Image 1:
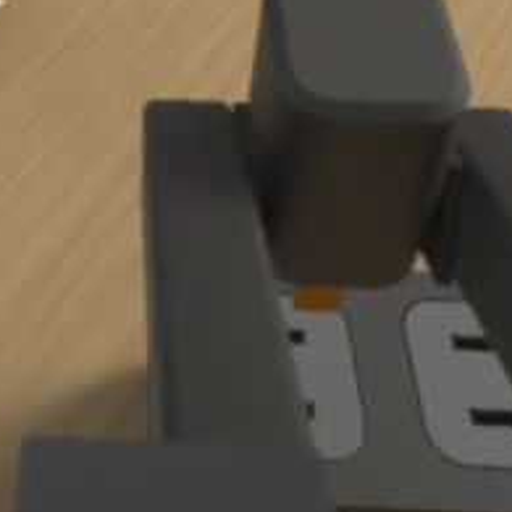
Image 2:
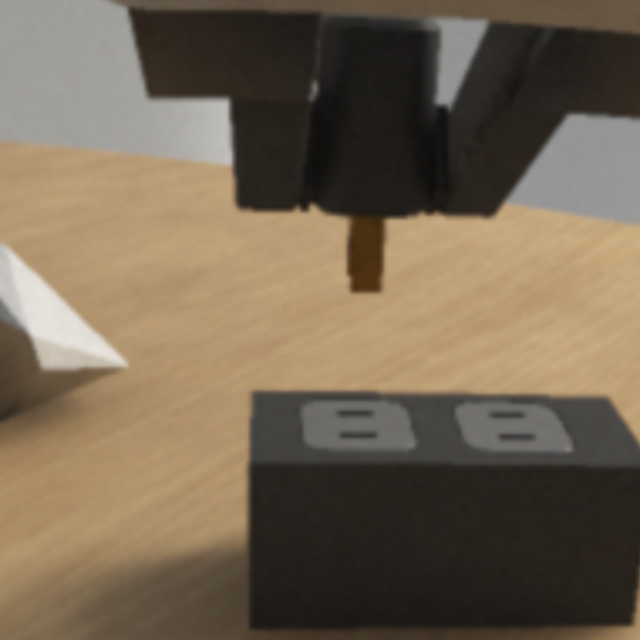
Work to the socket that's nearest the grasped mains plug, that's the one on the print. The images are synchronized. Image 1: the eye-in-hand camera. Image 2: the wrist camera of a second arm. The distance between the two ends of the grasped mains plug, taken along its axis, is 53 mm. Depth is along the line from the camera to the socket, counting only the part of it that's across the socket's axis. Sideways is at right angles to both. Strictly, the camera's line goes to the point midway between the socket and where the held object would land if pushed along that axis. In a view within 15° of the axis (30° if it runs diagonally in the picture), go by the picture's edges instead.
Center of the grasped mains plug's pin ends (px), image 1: (309, 269)
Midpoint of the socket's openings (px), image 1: (286, 371)
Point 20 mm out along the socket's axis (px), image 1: (300, 308)
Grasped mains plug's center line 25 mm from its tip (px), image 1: (331, 168)
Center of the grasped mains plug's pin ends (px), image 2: (363, 283)
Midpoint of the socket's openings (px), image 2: (356, 423)
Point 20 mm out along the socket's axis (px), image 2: (360, 330)
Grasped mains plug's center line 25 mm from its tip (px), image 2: (370, 159)
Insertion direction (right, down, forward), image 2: [-0.08, 0.90, 0.43]
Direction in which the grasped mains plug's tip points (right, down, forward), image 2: [-0.08, 0.90, 0.43]
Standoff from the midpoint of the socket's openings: 29.5 mm
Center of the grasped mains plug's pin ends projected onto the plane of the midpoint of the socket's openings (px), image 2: (357, 422)
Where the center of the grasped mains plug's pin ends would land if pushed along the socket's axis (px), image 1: (287, 367)

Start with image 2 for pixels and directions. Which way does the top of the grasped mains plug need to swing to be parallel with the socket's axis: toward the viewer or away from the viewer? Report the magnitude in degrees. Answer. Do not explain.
0 deg

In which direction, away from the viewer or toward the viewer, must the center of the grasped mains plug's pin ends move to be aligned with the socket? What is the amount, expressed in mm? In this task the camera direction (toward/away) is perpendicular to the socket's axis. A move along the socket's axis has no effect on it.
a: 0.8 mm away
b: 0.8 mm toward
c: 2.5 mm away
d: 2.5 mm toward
b

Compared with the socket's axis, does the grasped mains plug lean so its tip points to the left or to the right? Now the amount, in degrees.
0 deg
